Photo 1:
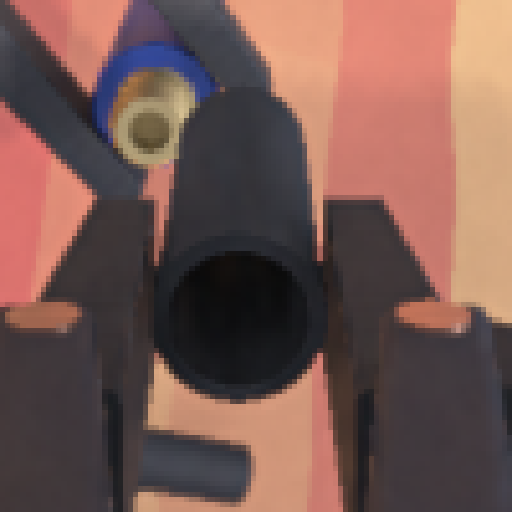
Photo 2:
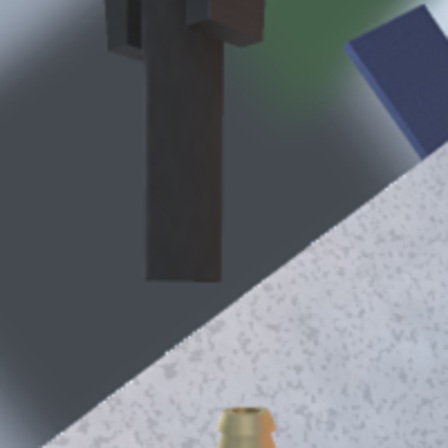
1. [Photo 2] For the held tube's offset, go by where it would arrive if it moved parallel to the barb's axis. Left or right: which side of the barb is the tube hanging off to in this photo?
left

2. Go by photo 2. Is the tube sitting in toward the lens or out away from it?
out

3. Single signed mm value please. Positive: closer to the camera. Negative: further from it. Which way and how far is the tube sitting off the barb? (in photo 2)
-4.7
